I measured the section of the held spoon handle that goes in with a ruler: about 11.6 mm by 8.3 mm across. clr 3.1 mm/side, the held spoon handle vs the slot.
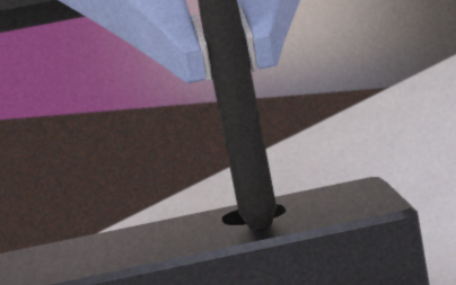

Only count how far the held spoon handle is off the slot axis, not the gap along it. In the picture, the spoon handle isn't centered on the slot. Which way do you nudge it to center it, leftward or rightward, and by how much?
Leftward, 1.1 mm
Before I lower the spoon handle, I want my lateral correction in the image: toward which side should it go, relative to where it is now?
The left.
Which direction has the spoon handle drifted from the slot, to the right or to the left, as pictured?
It has drifted to the right.
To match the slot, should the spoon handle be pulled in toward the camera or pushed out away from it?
Pushed out
